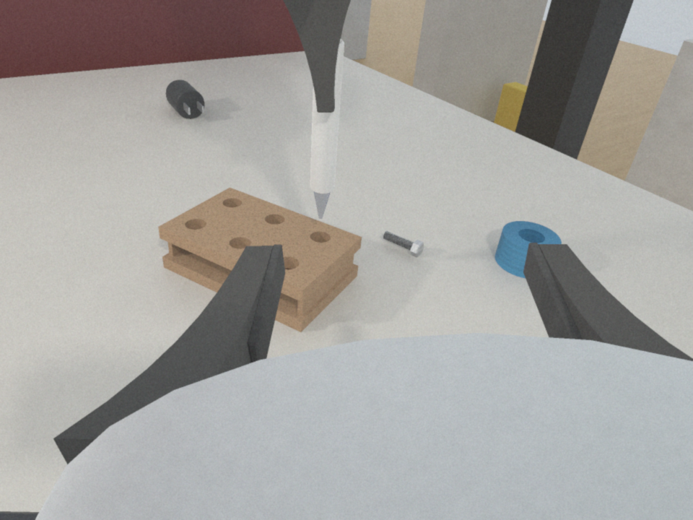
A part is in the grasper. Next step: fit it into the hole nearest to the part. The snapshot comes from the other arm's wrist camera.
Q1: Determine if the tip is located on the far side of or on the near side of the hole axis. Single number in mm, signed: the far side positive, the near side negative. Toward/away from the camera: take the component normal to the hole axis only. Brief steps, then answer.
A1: Tip at (320, 217), hole at (320, 236)
Gap along the axis ≈ 12.1 mm
Pushed straight in, it lands at (319, 236)
Its miss has a component of 0.6 px to the far side
Scale that way ≈ 0.95 px/mm
Offset = 0.6 / 0.95 = 0.6 mm
Final answer: 0.6
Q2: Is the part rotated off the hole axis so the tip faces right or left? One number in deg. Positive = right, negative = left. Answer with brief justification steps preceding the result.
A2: Tip at (320, 217)
50 mm back along its center line: (324, 138)
If it were straight, that would be at (326, 131)
The difference has a component of 1.1 px left
At about 2.02 px/mm, that's 1.1 / 2.02 = 0.5 mm
Its top leans asin(0.5 / 50) = 1° that way, so its tip points right
Final answer: 1
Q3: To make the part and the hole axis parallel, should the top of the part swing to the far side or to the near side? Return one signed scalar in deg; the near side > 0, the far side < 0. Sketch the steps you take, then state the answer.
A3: Tip at (320, 217)
50 mm back along its center line: (324, 138)
If it were straight, that would be at (326, 131)
The difference has a component of 5.7 px to the near side
At about 0.77 px/mm, that's 5.7 / 0.77 = 7.4 mm
Its top leans asin(7.4 / 50) = 9° that way, so its tip points to the far side
Final answer: -9
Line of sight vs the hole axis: 58°
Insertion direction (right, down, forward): [-0.08, 0.82, 0.57]
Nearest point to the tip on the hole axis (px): (321, 218)
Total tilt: 9°
